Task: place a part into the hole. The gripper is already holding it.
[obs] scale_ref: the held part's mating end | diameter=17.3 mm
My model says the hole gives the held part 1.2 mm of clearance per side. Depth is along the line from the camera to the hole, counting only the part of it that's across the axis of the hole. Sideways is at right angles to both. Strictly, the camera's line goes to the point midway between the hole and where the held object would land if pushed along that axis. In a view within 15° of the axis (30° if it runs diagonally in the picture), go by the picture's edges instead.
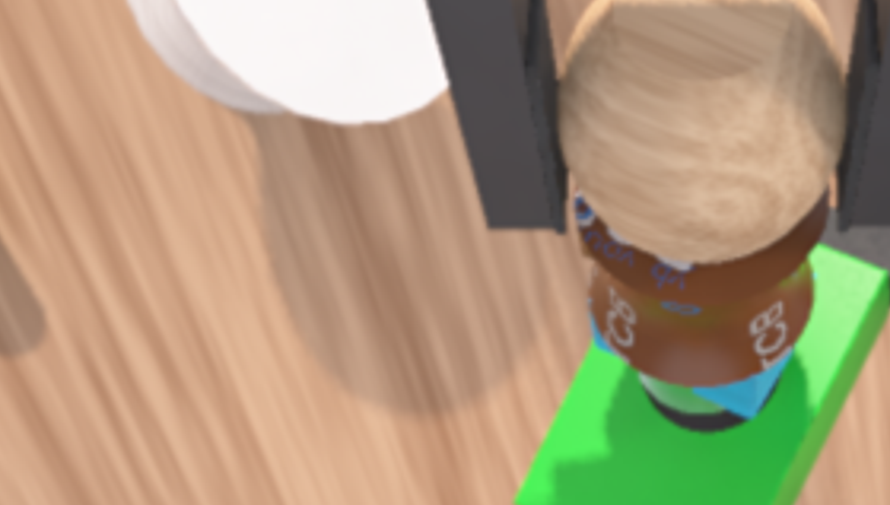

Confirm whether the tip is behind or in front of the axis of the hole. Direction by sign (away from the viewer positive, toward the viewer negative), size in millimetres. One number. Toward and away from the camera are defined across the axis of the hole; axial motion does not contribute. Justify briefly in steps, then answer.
Tip at (701, 358), hole at (710, 361)
Gap along the axis ≈ 4.6 mm
Pushed straight in, it lands at (707, 368)
Its miss has a component of 4.1 px toward the viewer
Scale that way ≈ 7.02 px/mm
Offset = 4.1 / 7.02 = 0.6 mm
=> -0.6
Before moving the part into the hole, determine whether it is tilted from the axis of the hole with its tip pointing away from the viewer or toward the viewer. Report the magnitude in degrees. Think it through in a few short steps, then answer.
Tip at (701, 358)
50 mm back along its center line: (701, 59)
If it were straight, that would be at (598, 186)
The difference has a component of 62.3 px away from the viewer
At about 10.26 px/mm, that's 62.3 / 10.26 = 6.1 mm
Its back end leans asin(6.1 / 50) = 7° that way, so its tip points toward the viewer
=> toward, 7°
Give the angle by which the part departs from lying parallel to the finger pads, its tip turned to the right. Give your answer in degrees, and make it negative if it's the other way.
0
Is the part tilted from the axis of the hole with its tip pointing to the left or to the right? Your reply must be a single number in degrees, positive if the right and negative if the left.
-16
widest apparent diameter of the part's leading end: 124 px
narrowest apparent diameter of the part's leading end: 108 px
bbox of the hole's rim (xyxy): [640, 290, 783, 433]
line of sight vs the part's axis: 32°
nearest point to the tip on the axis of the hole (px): (704, 351)
